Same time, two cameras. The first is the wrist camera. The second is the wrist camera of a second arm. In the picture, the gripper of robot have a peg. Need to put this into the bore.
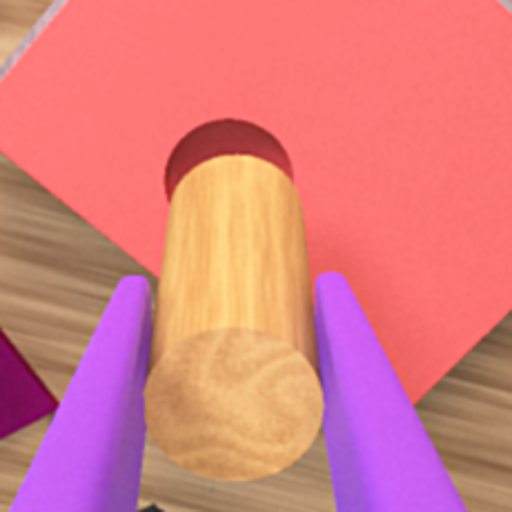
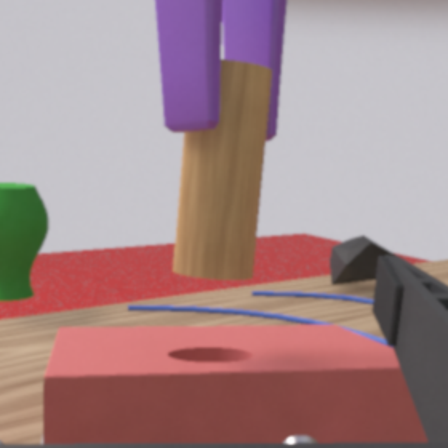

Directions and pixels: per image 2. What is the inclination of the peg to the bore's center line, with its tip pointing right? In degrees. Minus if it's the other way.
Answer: -3.8
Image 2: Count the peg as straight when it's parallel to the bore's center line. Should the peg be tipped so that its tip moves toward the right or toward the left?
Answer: Its tip should move toward the right.
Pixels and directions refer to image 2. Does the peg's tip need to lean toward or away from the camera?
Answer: It needs to lean toward the camera.
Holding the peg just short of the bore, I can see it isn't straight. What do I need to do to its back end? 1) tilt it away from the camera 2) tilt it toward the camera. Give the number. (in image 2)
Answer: 1
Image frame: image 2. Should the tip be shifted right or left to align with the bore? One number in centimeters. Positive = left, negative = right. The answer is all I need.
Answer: +0.03
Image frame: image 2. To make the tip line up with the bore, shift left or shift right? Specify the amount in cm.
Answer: left, 0.03 cm
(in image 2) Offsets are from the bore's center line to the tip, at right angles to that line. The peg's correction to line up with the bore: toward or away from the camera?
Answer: Toward
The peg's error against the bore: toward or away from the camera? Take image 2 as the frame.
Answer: Away
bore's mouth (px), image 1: (228, 181)
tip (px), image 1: (236, 217)
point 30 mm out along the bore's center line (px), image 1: (228, 231)
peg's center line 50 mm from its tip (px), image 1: (233, 362)
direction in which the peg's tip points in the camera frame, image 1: [0.03, -0.38, 0.92]
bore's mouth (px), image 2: (210, 354)
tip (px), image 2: (213, 273)
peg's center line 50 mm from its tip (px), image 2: (227, 106)
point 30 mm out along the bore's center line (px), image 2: (212, 256)
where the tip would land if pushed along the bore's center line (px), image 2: (211, 353)
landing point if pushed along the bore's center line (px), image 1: (235, 177)
